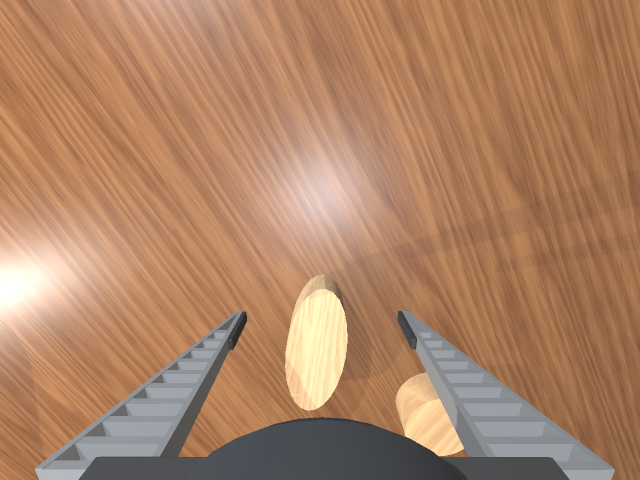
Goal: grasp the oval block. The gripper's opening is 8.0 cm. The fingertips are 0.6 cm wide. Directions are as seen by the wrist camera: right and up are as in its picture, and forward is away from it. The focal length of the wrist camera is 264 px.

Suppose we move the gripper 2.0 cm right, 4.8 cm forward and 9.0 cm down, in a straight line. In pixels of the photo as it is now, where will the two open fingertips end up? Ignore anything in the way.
(293, 422) and (405, 422)

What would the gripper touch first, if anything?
The cylinder

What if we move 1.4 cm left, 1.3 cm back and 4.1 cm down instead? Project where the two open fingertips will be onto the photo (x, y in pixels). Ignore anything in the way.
(210, 407) and (375, 407)

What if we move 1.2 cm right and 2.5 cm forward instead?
(276, 304) and (404, 304)
